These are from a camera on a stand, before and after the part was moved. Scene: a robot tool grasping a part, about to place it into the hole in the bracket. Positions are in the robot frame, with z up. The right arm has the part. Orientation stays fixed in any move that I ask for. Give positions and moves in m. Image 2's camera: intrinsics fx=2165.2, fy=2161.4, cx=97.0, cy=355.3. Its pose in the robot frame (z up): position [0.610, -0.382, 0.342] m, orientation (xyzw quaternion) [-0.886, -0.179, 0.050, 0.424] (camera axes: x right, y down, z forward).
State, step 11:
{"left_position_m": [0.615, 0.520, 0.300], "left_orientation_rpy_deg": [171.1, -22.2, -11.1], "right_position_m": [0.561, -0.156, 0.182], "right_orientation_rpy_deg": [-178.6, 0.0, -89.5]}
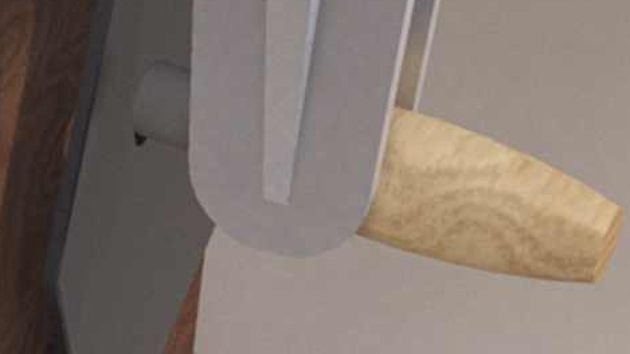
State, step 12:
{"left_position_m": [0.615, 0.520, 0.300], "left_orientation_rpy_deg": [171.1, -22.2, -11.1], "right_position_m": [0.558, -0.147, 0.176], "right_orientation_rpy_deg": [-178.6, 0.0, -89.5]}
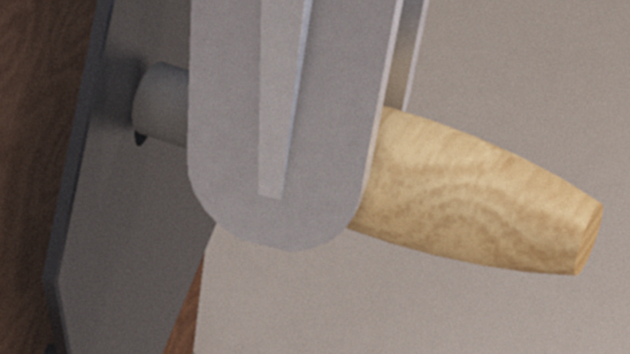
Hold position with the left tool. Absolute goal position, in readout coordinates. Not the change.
[0.615, 0.520, 0.300]
